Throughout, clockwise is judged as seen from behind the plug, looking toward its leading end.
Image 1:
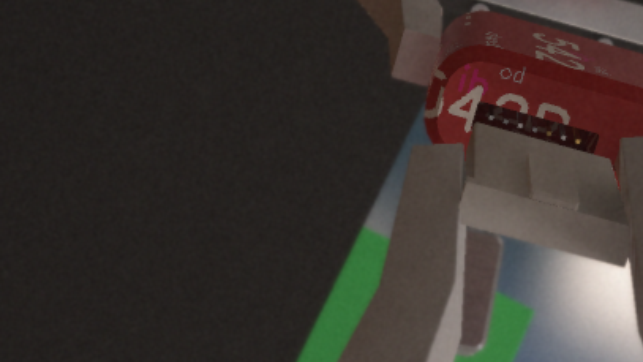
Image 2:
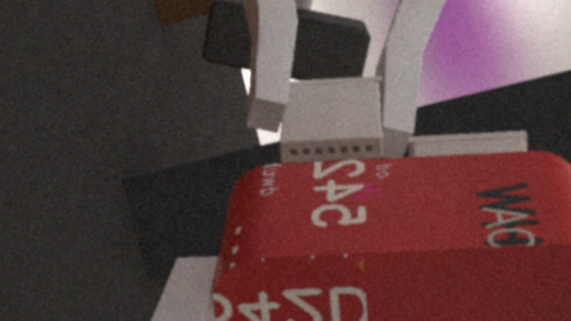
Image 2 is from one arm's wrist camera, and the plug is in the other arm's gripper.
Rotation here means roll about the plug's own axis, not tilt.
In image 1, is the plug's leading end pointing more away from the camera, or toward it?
Away
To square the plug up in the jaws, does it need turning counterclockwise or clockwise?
Counterclockwise
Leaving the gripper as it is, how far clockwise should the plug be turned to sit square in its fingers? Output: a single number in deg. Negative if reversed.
-19
